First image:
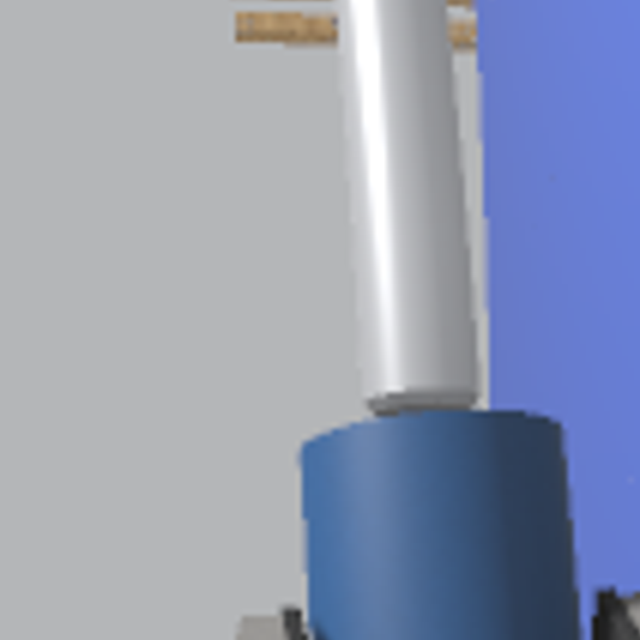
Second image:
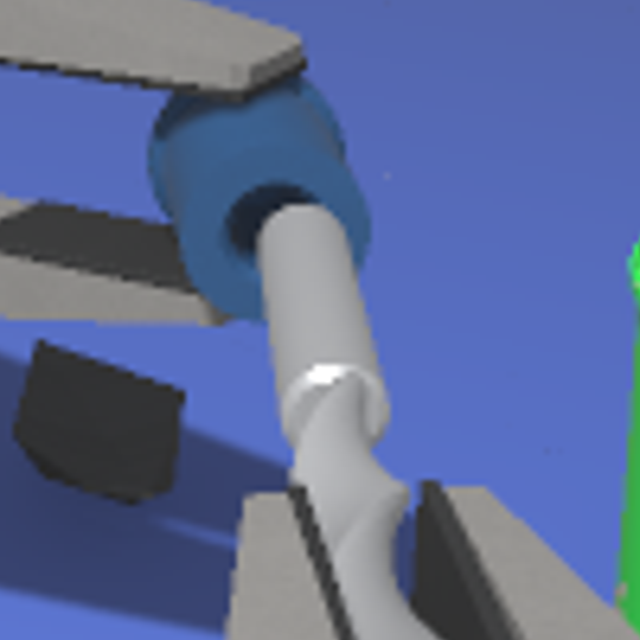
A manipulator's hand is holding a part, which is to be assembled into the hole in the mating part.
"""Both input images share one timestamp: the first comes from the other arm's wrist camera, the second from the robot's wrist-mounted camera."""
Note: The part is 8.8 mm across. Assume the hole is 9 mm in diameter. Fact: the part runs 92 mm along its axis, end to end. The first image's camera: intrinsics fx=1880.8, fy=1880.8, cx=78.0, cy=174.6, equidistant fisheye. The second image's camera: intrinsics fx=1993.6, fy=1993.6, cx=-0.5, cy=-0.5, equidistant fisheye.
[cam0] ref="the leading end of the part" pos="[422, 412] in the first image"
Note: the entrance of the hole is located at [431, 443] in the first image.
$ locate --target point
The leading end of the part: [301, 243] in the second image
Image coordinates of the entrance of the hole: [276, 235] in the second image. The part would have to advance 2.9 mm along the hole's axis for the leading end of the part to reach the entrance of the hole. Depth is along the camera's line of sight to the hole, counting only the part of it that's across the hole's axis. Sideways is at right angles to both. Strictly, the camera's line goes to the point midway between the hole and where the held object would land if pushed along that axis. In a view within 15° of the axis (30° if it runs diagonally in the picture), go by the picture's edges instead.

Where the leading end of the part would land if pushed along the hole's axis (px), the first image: [425, 450]
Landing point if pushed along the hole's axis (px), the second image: [297, 233]
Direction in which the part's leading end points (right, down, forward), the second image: [0.08, -0.22, 0.97]
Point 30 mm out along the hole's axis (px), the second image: [320, 349]
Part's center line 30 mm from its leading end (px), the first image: [394, 31]

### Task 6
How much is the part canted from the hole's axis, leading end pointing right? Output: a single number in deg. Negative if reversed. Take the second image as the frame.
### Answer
3.9

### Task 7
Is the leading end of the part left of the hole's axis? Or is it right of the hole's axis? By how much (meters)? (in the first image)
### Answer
Left, 0.0005 m

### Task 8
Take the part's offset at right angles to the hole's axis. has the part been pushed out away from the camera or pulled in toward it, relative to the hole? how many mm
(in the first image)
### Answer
pushed out away from the camera, 2.1 mm
